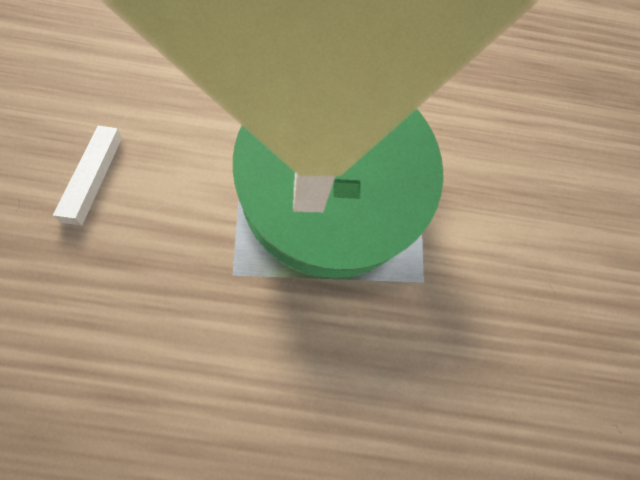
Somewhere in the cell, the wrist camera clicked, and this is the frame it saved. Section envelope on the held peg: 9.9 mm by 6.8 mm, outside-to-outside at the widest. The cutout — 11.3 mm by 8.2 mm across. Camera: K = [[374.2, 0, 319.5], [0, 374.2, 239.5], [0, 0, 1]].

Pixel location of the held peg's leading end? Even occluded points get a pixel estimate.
(308, 202)

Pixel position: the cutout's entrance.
(347, 188)

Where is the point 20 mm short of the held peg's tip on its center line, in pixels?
(312, 179)

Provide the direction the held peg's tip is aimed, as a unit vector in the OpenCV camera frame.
[-0.09, 0.23, 0.97]

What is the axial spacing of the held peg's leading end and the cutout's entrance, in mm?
24.9 mm

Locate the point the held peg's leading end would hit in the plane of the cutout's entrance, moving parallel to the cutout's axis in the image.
(304, 222)

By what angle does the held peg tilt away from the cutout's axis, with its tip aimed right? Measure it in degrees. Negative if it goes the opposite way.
0

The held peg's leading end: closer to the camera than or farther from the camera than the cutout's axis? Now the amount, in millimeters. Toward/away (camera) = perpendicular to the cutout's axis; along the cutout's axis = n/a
Closer, 19.5 mm

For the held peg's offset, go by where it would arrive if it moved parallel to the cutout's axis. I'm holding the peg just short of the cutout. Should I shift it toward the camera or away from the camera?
I should shift it away from the camera.

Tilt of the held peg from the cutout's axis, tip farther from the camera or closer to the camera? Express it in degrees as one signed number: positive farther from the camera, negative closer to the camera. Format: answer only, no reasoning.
0
